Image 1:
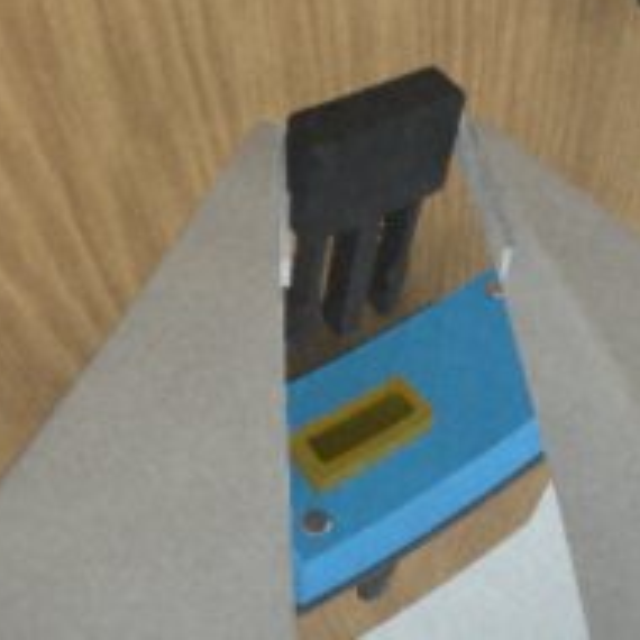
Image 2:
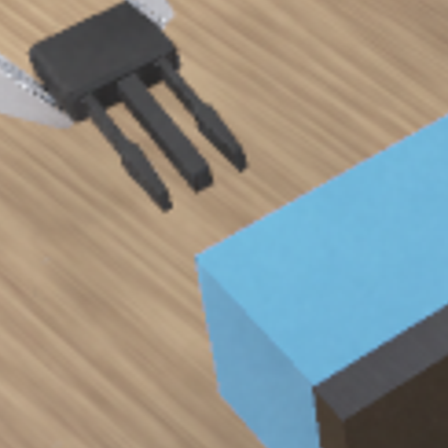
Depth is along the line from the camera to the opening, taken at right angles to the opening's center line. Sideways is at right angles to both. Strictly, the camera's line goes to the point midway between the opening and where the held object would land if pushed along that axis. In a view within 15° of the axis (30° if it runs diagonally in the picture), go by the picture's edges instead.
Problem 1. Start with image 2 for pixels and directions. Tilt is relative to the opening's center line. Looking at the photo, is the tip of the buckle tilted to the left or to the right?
To the left.
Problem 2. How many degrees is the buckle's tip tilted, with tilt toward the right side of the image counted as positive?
-4°
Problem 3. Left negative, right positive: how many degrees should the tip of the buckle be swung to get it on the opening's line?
4°
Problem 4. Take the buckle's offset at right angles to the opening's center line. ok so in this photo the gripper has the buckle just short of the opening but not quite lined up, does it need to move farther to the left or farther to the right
farther to the right
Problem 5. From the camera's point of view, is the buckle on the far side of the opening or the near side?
The far side
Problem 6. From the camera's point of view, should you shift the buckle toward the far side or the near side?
The near side
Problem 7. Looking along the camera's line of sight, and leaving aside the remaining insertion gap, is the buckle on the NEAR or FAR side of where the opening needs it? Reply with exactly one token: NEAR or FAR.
FAR
